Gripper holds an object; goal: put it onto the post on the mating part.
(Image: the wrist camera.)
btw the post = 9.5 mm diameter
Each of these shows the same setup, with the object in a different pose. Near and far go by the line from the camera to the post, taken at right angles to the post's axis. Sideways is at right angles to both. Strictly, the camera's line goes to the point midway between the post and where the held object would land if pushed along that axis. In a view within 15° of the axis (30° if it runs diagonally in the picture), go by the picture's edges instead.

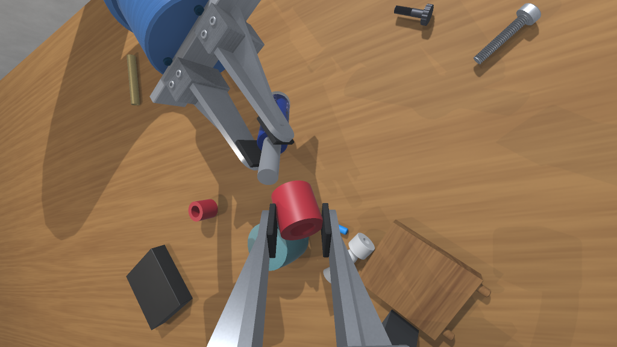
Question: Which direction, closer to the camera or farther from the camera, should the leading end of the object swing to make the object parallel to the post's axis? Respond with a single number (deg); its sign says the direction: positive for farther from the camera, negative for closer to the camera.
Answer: 13.2
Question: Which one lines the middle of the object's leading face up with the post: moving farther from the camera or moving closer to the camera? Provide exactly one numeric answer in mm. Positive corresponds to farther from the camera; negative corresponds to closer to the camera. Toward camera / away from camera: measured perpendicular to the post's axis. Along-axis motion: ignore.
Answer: -5
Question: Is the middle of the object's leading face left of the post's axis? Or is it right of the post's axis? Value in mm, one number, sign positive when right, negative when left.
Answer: 11
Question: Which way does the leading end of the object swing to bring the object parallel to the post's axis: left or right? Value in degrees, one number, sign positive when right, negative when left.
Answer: 16.6
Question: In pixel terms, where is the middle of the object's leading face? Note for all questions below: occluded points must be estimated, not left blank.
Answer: [291, 192]
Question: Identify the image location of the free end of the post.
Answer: [267, 177]
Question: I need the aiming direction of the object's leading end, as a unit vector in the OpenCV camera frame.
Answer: [-0.28, -0.78, 0.56]
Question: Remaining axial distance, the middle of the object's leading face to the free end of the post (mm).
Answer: 3 mm

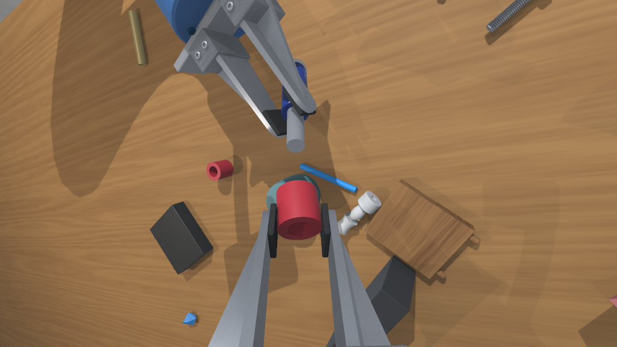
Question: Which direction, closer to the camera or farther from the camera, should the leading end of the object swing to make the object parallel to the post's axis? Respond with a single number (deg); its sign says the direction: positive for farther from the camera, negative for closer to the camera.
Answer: 0.1
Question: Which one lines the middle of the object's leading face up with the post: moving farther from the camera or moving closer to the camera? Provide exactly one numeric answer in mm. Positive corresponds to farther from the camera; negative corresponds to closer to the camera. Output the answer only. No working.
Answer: -5
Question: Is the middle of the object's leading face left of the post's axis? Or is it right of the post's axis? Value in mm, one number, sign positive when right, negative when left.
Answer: 0
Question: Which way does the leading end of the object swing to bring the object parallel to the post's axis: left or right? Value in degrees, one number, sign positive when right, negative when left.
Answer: 3.4
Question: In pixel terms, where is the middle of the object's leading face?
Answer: [296, 192]
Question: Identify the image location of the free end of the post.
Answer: [295, 146]
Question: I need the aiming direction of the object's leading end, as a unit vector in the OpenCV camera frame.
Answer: [-0.10, -0.75, 0.66]
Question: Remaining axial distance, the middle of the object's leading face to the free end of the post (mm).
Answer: 26 mm

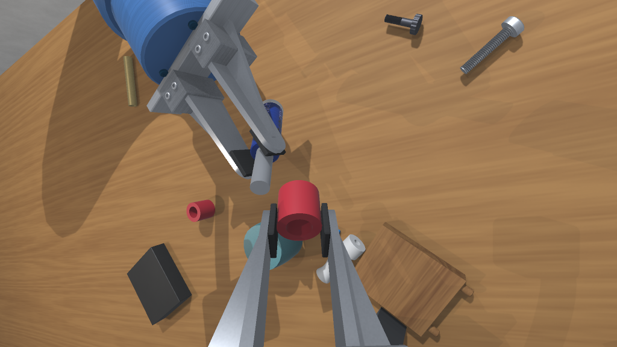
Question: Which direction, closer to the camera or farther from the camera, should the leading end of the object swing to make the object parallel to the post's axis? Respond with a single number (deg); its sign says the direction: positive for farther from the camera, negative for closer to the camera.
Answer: 1.8
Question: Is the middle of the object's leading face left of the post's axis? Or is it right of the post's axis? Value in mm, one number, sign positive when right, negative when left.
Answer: 18
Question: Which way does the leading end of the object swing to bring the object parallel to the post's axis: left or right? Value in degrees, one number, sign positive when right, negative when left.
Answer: 0.5
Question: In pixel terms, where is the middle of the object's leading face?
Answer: [298, 194]
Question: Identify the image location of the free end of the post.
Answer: [259, 187]
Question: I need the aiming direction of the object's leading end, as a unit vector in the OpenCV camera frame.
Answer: [-0.04, -0.68, 0.74]
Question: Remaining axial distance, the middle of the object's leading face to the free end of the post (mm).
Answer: 5 mm

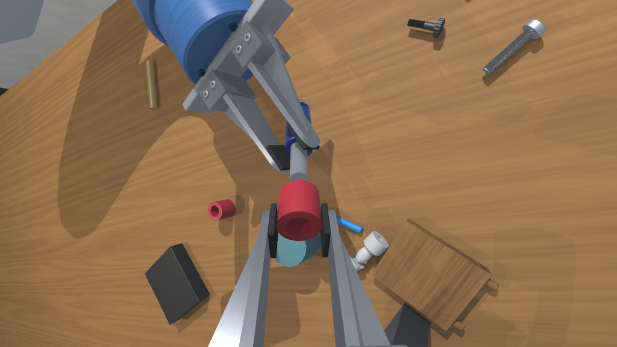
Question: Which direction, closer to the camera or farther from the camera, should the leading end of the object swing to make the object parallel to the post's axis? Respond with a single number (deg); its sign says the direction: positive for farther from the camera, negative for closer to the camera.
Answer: 0.0
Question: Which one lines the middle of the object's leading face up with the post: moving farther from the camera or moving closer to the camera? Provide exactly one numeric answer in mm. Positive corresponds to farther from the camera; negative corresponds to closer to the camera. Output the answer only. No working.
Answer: 0
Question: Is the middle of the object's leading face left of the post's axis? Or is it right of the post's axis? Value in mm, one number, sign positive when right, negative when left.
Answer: 0
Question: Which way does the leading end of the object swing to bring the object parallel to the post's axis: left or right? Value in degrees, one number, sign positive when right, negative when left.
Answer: 0.0
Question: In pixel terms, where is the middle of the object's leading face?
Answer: [299, 195]
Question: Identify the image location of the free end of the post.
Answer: [299, 179]
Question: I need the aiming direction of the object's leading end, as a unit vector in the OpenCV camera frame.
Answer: [-0.03, -0.63, 0.77]
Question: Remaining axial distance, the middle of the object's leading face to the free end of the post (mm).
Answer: 11 mm

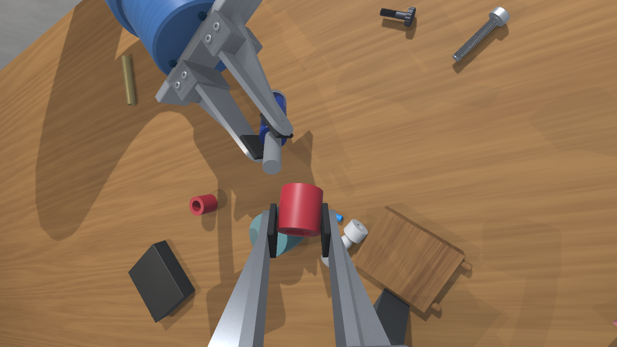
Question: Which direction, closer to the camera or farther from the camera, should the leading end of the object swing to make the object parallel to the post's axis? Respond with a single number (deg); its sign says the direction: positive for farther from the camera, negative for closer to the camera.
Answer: 27.8
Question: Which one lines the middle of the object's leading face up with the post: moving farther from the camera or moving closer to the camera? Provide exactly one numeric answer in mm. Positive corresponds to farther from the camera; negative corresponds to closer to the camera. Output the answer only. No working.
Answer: 2
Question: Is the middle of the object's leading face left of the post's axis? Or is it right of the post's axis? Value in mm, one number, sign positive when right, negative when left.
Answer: 14
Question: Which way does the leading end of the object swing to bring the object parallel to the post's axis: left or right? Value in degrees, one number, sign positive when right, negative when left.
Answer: -8.3
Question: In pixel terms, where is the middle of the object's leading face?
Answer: [302, 190]
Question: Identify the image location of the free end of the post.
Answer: [271, 167]
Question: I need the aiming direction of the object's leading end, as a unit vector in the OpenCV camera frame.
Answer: [0.09, -0.92, 0.39]
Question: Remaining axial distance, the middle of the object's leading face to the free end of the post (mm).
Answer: 19 mm

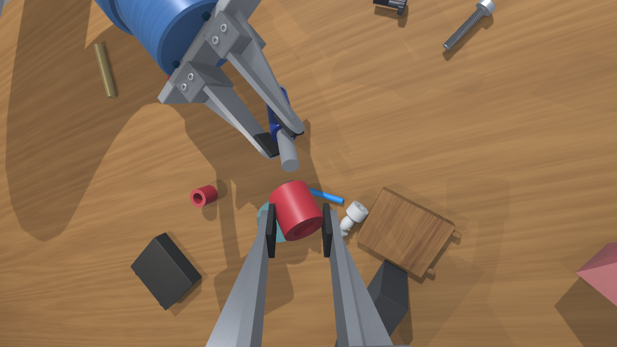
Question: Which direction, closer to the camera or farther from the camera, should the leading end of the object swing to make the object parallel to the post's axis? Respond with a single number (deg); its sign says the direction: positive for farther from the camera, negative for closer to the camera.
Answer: 11.8
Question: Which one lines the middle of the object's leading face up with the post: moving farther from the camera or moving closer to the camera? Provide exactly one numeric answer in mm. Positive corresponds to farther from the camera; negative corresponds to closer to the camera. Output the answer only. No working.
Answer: 8
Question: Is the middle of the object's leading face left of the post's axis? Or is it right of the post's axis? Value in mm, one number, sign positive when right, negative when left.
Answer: -4
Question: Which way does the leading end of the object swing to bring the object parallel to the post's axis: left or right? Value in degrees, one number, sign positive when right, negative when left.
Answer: 13.6
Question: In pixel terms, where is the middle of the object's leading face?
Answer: [288, 193]
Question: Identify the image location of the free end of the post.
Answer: [290, 165]
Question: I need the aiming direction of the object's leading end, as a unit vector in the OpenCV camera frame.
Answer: [-0.42, -0.76, 0.49]
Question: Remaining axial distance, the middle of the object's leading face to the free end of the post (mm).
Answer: 25 mm

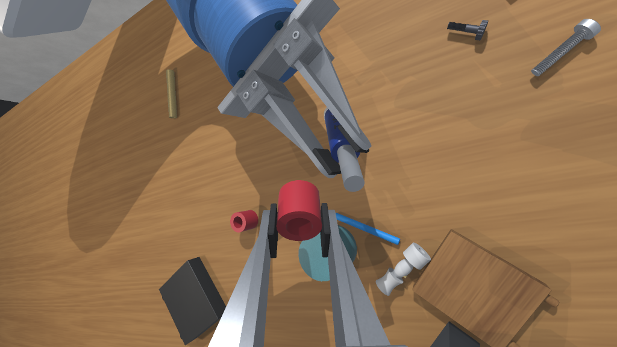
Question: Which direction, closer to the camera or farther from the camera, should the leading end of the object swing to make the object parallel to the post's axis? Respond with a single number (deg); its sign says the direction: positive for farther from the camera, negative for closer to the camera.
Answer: 3.0
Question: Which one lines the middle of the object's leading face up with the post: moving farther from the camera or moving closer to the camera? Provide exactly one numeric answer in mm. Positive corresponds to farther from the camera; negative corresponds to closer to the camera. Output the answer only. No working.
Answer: -2
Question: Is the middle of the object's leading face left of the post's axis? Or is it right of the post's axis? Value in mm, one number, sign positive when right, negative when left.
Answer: -26
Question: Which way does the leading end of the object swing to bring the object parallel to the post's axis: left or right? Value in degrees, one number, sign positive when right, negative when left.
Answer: -0.3
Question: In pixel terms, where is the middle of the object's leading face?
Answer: [299, 195]
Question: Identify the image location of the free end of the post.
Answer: [354, 183]
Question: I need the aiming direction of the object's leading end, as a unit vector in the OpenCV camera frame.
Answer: [-0.03, -0.63, 0.77]
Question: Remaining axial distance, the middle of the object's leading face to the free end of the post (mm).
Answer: 1 mm

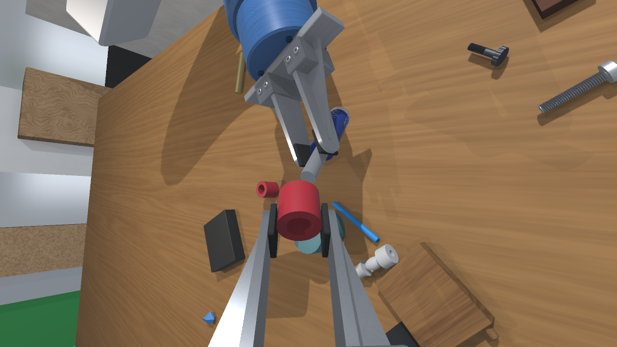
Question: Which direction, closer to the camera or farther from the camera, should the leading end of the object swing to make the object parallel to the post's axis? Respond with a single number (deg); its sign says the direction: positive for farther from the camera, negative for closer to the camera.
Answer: -8.3
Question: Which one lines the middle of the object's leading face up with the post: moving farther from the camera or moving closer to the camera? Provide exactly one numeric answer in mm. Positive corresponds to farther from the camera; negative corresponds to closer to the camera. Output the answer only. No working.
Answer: 15
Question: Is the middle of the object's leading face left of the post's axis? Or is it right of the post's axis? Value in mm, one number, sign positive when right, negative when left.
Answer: 0
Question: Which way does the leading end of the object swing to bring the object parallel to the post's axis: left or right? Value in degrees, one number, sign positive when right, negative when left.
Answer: 18.7
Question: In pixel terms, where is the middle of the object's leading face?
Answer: [299, 195]
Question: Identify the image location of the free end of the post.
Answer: [307, 177]
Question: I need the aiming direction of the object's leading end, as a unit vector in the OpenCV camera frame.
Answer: [-0.03, -0.63, 0.77]
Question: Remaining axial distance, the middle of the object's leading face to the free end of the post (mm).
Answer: 28 mm
